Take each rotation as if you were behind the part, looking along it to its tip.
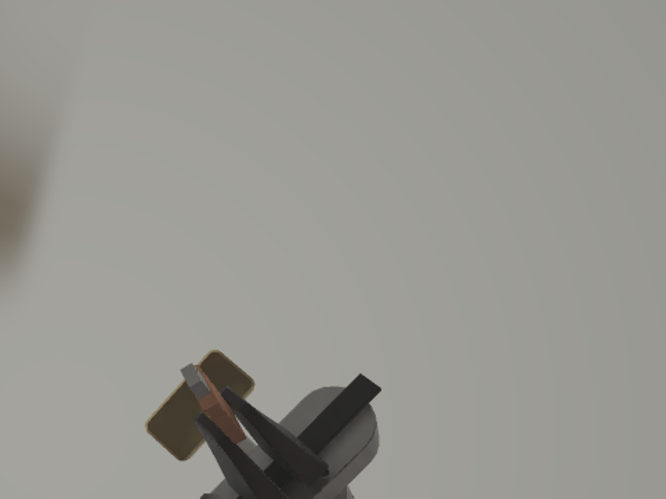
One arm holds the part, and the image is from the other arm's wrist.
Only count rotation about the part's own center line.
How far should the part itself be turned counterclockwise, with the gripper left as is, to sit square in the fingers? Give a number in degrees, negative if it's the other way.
-19
